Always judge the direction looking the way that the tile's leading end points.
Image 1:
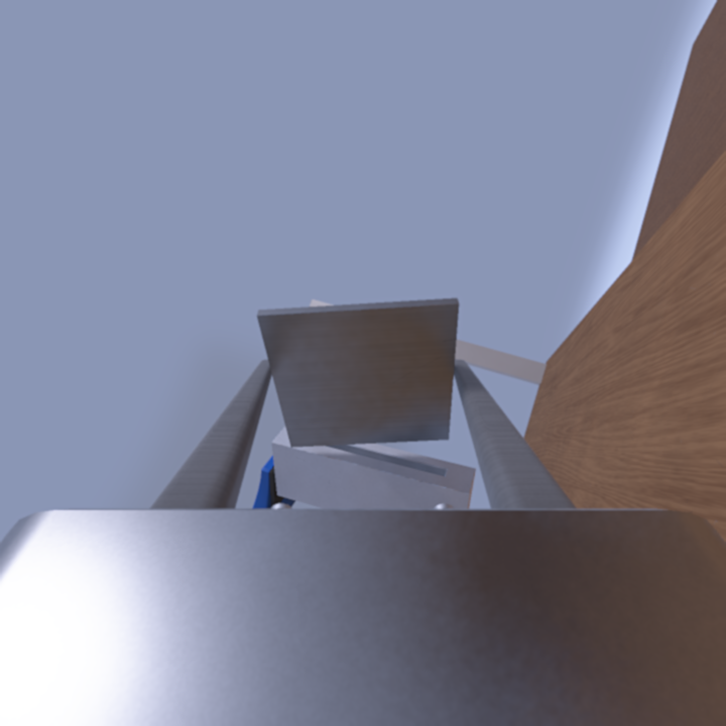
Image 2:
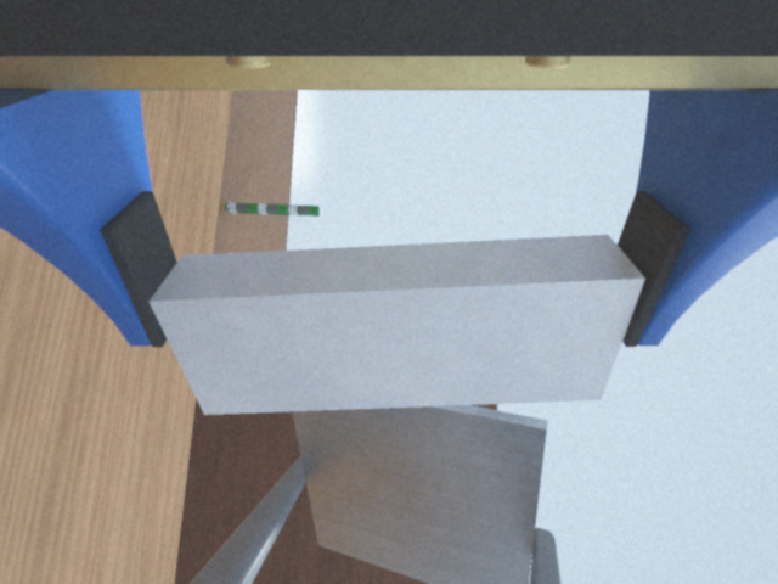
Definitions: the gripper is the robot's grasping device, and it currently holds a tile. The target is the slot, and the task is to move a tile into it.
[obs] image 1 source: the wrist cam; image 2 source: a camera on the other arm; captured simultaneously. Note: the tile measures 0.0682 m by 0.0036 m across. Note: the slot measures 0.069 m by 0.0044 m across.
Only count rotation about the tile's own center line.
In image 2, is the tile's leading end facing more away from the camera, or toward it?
toward
